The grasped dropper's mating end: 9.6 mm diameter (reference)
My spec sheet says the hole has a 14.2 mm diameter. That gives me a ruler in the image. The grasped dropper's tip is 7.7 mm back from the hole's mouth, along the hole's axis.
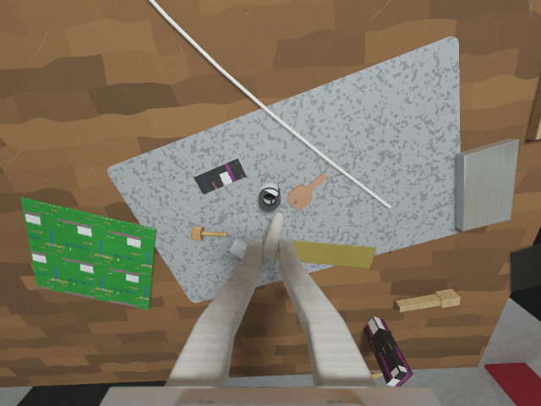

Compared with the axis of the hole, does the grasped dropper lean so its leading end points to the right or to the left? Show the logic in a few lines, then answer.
Leading end at [280, 211]
50 mm back along its center line: [275, 230]
If it were straight, that would be at [282, 238]
The difference has a component of 6.9 px to the left
At about 1.27 px/mm, that's 6.9 / 1.27 = 5.4 mm
Its tail end leans asin(5.4 / 50) = 6° that way, so its leading end points to the right
=> right

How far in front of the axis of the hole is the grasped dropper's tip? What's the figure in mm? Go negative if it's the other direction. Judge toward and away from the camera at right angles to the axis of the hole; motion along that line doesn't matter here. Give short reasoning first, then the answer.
Leading end at [280, 211], hole at [269, 200]
Gap along the axis ≈ 7.7 mm
Pushed straight in, it lands at [279, 208]
Its miss has a component of 8.8 px away from the viewer
Scale that way ≈ 0.89 px/mm
Offset = 8.8 / 0.89 = 9.9 mm
=> -9.9

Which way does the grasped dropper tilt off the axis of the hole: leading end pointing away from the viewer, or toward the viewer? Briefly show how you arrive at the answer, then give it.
If it were straight, the grasped dropper would be seen about 25° from end-on
It's seen about 18° from end-on
Its tail end leans 25 - 18 = 7° toward the viewer, so its leading end points away from the viewer
=> away

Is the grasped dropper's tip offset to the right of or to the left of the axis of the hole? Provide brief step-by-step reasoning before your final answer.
Leading end at [280, 211], hole at [269, 200]
Gap along the axis ≈ 7.7 mm
Pushed straight in, it lands at [279, 208]
Its miss has a component of 10.1 px to the right
Scale that way ≈ 0.97 px/mm
Offset = 10.1 / 0.97 = 10.4 mm
=> right
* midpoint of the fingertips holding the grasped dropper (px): [270, 245]
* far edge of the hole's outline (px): [269, 206]
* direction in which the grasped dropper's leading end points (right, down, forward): [0.12, -0.26, 0.96]
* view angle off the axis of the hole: 22°
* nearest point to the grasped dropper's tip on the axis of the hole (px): [269, 203]
